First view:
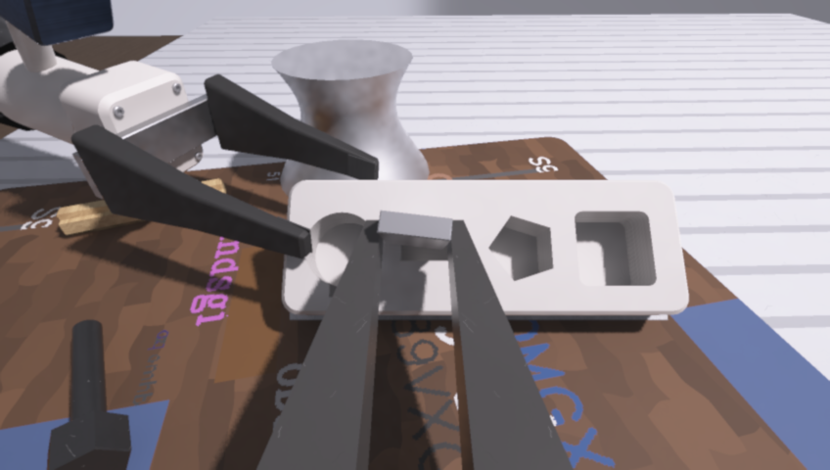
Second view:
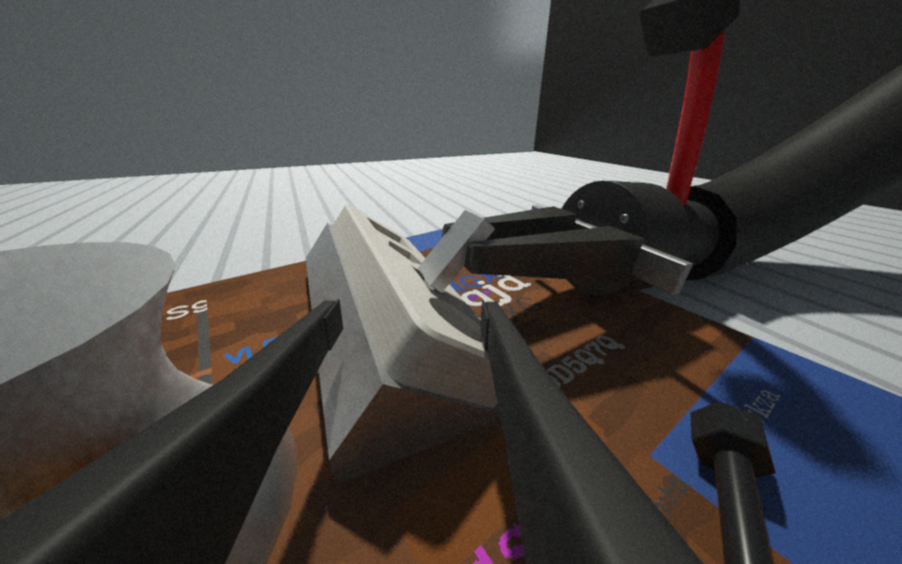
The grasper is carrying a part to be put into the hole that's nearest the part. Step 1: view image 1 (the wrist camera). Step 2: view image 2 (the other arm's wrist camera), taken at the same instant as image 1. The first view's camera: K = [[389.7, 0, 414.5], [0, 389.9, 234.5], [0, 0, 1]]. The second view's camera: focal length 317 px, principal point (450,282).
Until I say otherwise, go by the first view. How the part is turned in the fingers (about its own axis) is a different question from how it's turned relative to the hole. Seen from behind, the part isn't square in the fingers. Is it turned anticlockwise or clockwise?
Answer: clockwise
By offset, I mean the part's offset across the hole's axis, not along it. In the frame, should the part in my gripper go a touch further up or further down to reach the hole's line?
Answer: down
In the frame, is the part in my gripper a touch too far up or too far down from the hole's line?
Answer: up
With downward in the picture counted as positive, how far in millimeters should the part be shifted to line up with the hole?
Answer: +4.2 mm
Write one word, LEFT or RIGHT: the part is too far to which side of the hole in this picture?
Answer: LEFT
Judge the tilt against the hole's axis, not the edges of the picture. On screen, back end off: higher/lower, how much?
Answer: Lower, 6°
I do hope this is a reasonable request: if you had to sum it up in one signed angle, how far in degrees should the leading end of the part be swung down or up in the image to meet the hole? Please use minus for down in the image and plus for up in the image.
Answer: -6°
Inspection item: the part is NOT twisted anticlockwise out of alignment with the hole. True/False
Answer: True
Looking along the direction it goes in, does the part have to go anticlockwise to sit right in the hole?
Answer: Yes
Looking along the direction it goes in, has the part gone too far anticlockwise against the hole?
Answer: No
